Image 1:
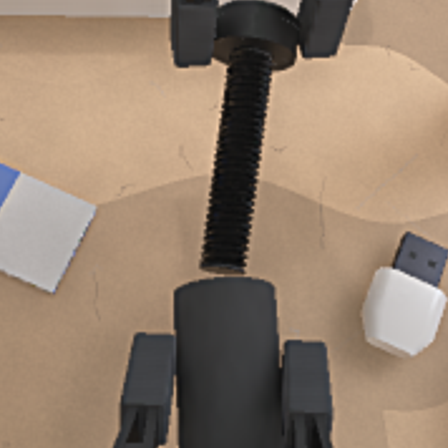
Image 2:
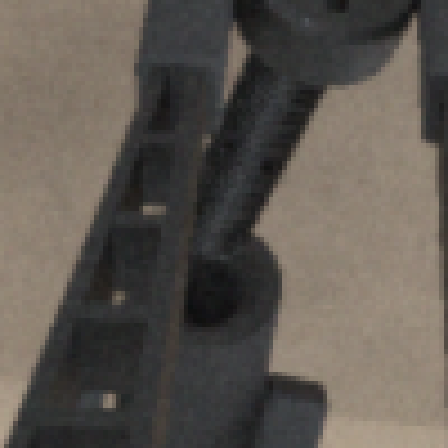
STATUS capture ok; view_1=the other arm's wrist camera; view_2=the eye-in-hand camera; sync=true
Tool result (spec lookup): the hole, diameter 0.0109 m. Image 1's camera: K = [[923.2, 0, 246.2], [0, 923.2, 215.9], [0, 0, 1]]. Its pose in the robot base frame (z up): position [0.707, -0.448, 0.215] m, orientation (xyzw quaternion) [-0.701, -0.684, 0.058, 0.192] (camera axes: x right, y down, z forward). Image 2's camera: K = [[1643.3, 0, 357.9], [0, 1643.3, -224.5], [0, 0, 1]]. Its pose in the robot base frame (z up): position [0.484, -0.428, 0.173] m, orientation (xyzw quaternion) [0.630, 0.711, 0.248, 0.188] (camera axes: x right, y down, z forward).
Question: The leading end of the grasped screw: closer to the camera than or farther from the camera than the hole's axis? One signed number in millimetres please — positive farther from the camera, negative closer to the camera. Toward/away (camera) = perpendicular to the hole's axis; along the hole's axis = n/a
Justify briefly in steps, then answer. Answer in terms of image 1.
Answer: Image 1: tip at x=222, y=271, hole at x=224, y=292
Image 2: tip at x=212, y=226, hole at x=203, y=280
Let g be the gap along the axis, d the offset away from image 1's camera, and s the offset to the right in image 1
s ≈ -0.2 mm
In image 1 it looks 4.2 mm out along the axis: 0.96 g - 0.29 d = 4.2
In image 2 it looks 6.5 mm out along the axis: 0.62 g + 0.78 d - 0.08 s = 6.5
Solving: g = 5.6 mm, d = 3.9 mm
=> 3.9
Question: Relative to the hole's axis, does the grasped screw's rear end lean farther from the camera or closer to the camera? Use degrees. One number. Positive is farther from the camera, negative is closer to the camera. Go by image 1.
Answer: -9
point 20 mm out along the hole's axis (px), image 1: x=219, y=198
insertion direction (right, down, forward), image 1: [0.06, 0.93, -0.36]
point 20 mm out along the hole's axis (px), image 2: x=217, y=172
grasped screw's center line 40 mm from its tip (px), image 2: x=298, y=48
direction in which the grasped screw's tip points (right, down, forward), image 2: [-0.30, 0.67, 0.68]
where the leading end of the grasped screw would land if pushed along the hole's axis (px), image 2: x=208, y=255
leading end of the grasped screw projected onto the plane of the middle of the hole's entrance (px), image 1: x=223, y=297
